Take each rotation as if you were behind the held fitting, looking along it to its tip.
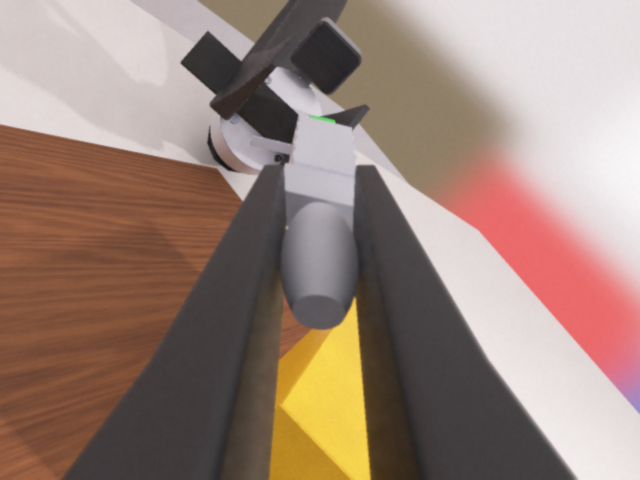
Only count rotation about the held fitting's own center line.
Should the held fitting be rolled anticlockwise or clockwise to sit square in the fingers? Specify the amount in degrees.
14° anticlockwise
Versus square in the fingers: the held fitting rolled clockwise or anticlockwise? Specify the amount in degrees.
14° clockwise
